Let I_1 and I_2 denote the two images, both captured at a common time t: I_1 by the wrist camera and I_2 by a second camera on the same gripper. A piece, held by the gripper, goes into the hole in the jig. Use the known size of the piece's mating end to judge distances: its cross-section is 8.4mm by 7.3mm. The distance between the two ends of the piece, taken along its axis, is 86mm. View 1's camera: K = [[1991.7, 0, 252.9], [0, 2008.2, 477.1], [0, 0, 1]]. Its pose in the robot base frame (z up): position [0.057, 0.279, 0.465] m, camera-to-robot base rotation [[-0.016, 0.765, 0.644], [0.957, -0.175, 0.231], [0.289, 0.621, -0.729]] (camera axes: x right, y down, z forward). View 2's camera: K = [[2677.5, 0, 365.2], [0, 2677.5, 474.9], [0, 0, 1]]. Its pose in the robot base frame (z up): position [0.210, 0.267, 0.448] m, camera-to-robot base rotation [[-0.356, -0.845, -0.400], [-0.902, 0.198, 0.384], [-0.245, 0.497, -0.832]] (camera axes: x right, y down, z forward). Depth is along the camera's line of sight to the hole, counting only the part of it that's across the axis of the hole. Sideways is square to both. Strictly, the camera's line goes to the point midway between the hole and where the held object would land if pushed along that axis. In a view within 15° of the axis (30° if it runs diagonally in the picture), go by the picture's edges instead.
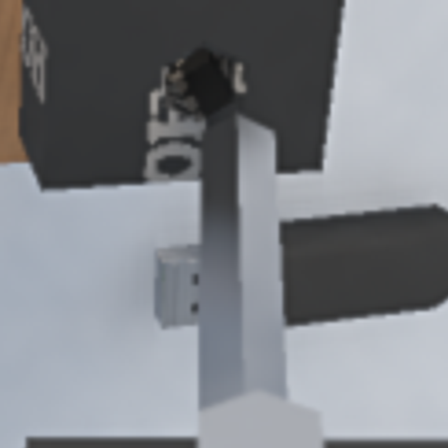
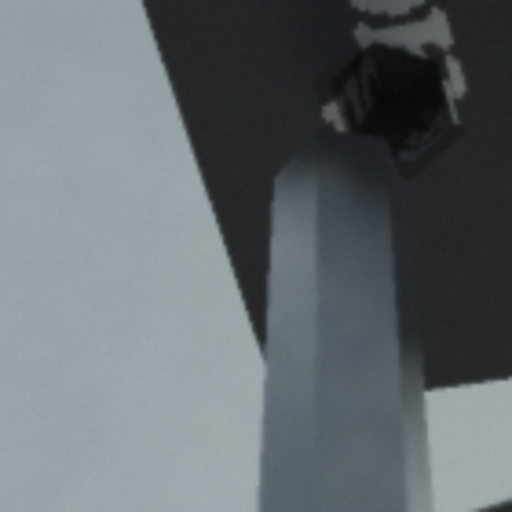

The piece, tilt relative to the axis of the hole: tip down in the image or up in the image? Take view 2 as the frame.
down
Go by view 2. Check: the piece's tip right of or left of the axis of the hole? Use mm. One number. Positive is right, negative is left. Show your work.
Tip at [341, 185], hole at [388, 106]
Gap along the axis ≈ 12.5 mm
Pushed straight in, it lands at [389, 108]
Its miss has a component of 0.6 px right
Scale that way ≈ 14.79 px/mm
Offset = 0.6 / 14.79 = 0.0 mm
Answer: 0.0
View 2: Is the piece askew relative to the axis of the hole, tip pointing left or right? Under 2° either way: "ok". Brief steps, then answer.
Tip at [341, 185]
30 mm back along its center line: [344, 380]
If it were straight, that would be at [198, 417]
The difference has a component of 142.7 px right
At about 18.49 px/mm, that's 142.7 / 18.49 = 7.7 mm
Its tail end leans asin(7.7 / 30) = 15° that way, so its tip points left
Answer: left
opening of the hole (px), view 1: [202, 89]
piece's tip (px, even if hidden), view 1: [236, 149]
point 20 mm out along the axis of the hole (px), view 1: [258, 189]
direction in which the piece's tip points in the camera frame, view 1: [-0.02, -0.64, 0.77]
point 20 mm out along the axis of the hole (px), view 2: [309, 235]
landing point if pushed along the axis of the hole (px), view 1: [202, 88]
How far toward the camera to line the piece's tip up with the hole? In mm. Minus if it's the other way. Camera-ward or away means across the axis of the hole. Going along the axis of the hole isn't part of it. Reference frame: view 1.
-0.1
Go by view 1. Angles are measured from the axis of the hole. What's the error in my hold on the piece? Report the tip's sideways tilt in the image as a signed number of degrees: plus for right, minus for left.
14°
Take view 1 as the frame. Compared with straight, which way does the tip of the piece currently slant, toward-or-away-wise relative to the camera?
Away from the camera
